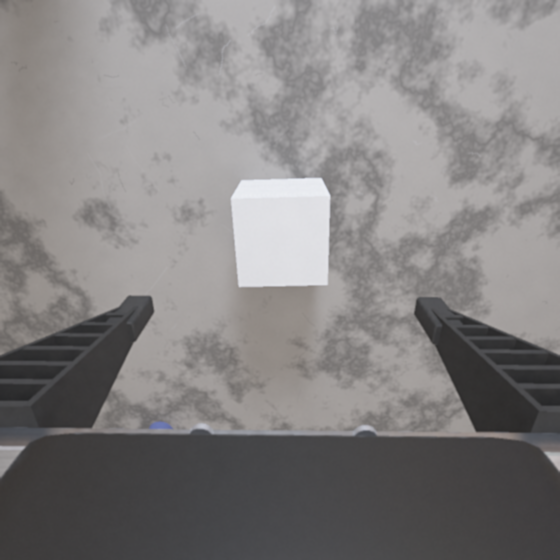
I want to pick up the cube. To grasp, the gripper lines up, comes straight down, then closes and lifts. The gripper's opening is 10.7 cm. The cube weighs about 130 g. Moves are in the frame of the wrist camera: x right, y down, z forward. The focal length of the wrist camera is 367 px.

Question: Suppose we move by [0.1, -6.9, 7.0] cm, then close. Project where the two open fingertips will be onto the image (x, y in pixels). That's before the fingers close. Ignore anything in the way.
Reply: [195, 182] and [373, 183]

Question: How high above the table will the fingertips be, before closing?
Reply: 2.1 cm

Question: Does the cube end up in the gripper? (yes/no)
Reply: yes
